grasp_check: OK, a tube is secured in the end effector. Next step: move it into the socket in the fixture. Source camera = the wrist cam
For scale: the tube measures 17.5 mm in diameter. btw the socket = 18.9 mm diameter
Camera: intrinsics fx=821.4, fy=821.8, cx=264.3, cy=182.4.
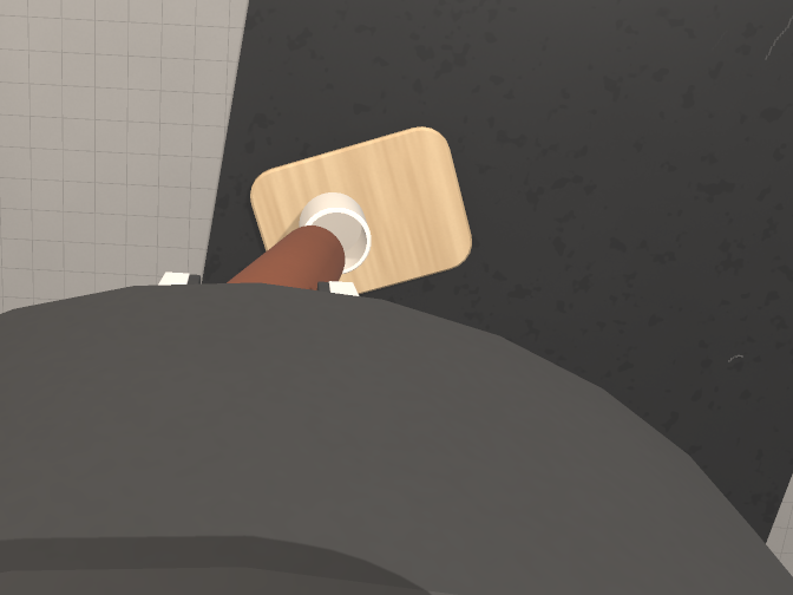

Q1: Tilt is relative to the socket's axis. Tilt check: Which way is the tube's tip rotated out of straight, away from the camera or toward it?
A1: The tip is rotated 13.0° away from the camera.

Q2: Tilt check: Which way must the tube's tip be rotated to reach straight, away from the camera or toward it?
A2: The tip must be rotated 13.0° toward the camera.

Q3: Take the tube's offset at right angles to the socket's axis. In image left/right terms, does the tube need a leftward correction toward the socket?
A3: No

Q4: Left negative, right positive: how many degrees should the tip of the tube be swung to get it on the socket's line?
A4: -6.3°

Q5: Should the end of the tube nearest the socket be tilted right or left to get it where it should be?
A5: left

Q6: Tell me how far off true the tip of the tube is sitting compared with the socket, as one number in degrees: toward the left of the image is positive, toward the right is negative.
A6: -6.3°

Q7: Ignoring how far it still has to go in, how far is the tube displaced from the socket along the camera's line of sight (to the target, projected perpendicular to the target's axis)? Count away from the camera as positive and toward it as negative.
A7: -9.8 mm

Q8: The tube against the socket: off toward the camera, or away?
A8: toward the camera
